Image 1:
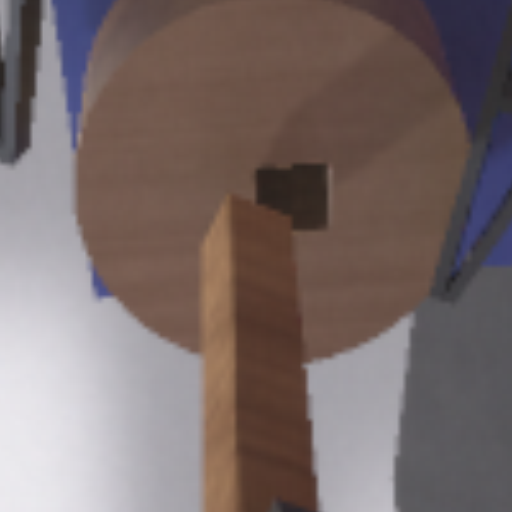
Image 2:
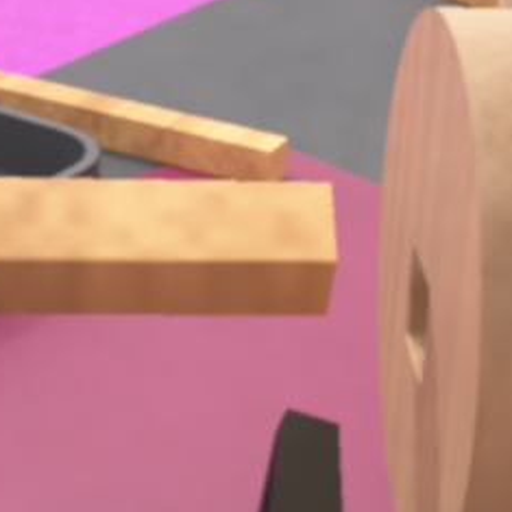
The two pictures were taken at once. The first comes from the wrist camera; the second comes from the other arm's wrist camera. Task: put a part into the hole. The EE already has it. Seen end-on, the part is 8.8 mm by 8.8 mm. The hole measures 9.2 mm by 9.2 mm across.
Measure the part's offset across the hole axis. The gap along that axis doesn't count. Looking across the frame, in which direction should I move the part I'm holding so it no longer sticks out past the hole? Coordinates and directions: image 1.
To the right.
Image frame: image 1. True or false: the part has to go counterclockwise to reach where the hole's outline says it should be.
True.
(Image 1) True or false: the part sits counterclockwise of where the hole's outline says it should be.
False.
